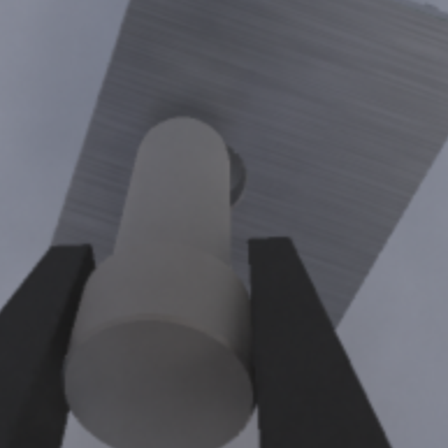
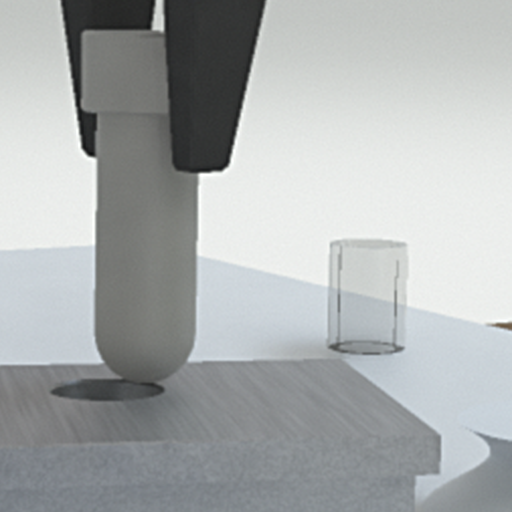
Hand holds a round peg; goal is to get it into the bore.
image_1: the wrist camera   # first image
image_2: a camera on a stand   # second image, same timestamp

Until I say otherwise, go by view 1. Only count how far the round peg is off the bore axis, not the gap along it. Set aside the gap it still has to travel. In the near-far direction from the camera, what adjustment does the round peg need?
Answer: Move it farther from the camera.
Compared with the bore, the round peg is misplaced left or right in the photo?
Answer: Left
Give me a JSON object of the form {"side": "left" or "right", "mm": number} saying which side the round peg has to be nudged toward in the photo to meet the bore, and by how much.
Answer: {"side": "right", "mm": 3.5}
